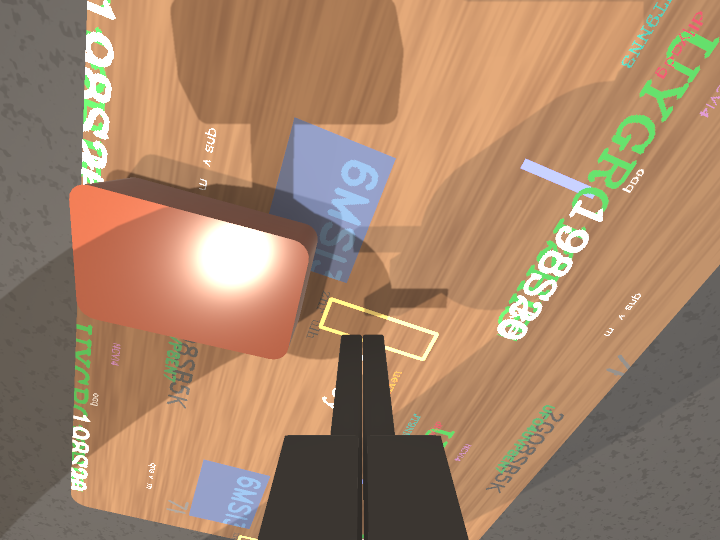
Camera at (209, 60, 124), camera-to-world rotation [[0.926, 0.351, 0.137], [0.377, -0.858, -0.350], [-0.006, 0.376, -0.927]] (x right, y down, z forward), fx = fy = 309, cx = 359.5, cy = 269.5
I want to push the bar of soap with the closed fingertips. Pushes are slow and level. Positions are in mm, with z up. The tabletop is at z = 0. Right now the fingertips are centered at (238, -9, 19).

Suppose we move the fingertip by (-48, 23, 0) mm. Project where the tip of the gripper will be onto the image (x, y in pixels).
(262, 250)

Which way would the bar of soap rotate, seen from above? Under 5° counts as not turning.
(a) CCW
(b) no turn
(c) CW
a
